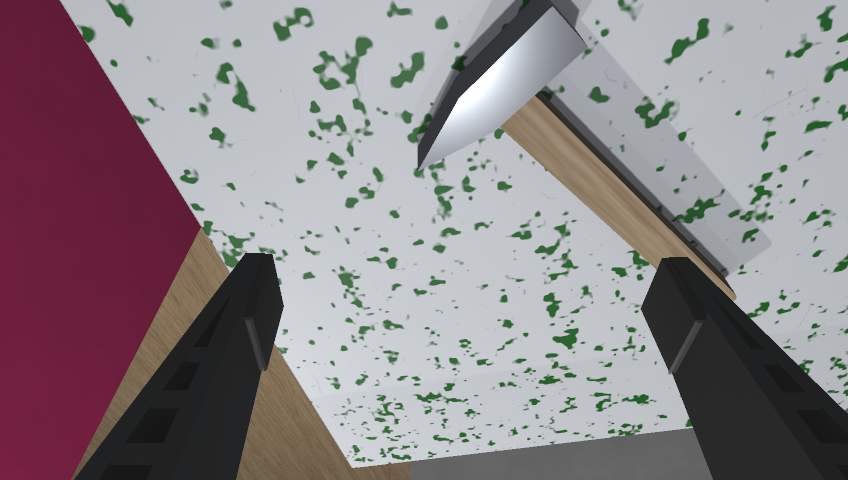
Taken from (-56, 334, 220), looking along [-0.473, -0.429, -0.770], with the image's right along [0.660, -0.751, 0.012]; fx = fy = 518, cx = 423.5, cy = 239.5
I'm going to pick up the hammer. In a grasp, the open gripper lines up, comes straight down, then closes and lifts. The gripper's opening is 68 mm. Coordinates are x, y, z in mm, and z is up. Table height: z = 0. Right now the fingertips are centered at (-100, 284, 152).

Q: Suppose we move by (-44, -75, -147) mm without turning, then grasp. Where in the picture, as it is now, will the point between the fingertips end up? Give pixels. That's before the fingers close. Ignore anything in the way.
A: (489, 195)

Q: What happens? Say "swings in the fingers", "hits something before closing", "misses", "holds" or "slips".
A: hits something before closing

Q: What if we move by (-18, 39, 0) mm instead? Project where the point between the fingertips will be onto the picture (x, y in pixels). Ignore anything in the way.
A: (221, 230)

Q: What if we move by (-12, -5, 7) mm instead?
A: (442, 354)

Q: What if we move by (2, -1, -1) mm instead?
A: (478, 274)

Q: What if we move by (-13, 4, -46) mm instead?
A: (407, 179)
